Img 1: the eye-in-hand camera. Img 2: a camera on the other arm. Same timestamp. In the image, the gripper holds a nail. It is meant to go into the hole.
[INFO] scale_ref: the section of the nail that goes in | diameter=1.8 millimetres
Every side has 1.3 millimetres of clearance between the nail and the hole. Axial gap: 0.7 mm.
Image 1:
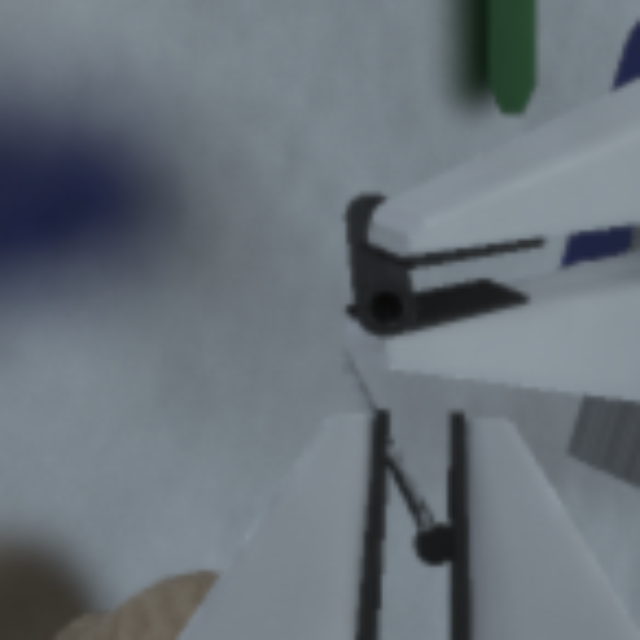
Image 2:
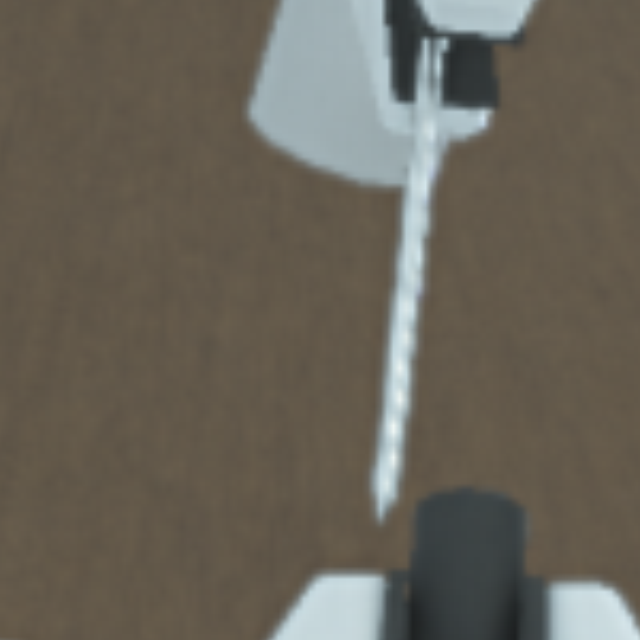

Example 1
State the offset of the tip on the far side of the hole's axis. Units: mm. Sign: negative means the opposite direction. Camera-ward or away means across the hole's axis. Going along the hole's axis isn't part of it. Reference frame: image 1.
4.8
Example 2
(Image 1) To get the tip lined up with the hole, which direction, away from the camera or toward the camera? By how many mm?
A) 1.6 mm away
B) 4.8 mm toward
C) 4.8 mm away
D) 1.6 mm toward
B
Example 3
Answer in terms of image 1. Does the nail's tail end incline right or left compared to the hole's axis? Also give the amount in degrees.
right, 8°
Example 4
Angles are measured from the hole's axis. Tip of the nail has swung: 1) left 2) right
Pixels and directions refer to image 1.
1
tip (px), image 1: (340, 350)
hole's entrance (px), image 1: (385, 308)
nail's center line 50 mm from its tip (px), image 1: (422, 517)
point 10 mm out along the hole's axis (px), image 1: (390, 333)
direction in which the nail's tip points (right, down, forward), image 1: [-0.22, -0.33, 0.92]
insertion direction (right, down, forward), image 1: [-0.08, -0.34, 0.94]
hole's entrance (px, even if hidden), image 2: (471, 509)
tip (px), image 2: (382, 520)
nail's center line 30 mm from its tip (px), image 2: (420, 158)
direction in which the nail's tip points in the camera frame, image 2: [-0.08, 0.96, -0.25]
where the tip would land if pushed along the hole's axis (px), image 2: (381, 528)
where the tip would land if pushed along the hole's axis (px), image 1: (340, 348)
